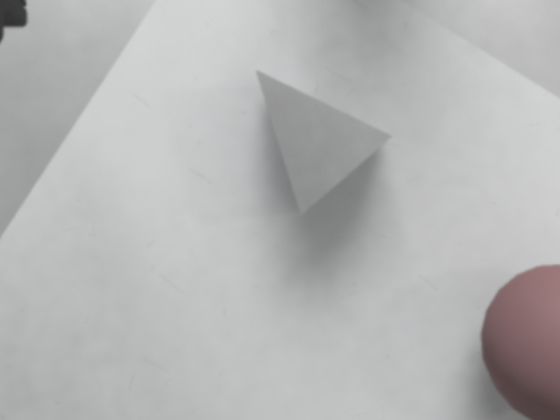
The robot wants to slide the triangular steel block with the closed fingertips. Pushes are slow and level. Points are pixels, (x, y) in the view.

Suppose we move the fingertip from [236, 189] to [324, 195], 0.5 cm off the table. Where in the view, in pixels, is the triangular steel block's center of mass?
[316, 143]

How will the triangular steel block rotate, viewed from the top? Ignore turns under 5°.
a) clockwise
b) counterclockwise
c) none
b
